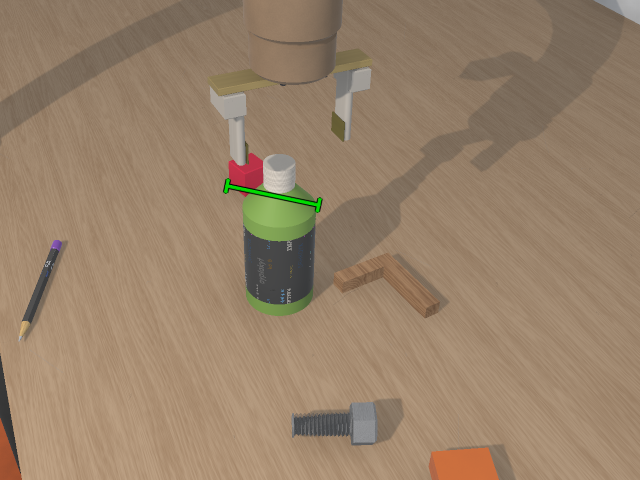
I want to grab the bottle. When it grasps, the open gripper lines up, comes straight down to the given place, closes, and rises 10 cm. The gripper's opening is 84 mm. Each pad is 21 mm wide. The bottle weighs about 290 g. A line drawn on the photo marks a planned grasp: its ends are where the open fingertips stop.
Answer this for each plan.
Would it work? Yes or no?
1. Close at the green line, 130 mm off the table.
No
